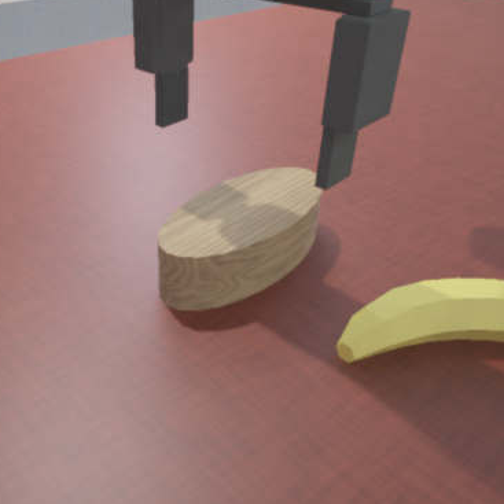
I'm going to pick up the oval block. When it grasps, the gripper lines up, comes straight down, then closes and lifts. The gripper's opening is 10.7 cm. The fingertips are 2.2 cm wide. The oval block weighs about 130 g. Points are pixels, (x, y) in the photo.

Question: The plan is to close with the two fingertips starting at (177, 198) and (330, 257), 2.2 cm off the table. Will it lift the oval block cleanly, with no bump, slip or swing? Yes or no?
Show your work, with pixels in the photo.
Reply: Way in: clear.
The fingers overlap it by 1.4 cm from their tips.
Width at the pads: 6.0 cm
Once gripped, the pads press on it head-on.
Weight: about 130 g
Center of mass: (244, 232), 0.2 cm horizontally from the middle of where it's gripped
The pads can hold that.
Answer: Yes
